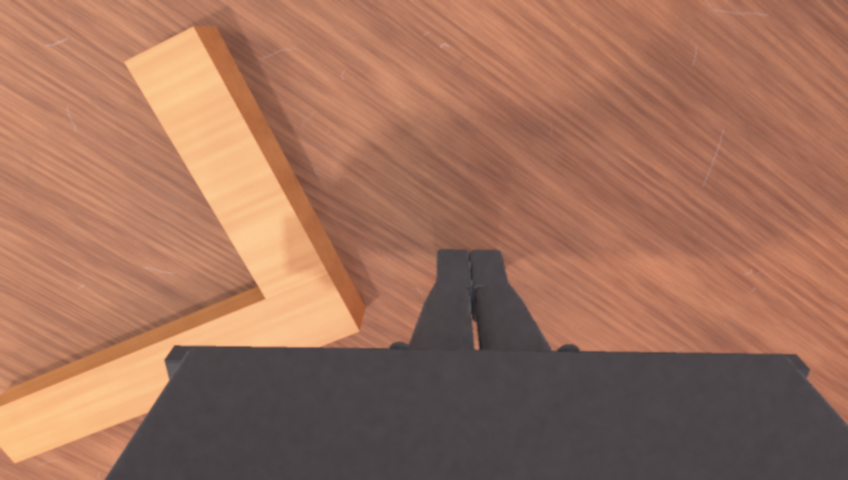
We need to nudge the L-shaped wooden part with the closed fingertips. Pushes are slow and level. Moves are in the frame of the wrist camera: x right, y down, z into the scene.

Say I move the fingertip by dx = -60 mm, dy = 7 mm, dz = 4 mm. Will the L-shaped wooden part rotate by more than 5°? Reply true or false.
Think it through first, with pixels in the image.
The push goes from (468, 266) to (272, 289).
In the image, it goes mostly left.
The center of mass is at (193, 298).
The push's line passes through the center of mass.
Pushing left, through the center of mass, slides it with almost no turn.
Answer: false
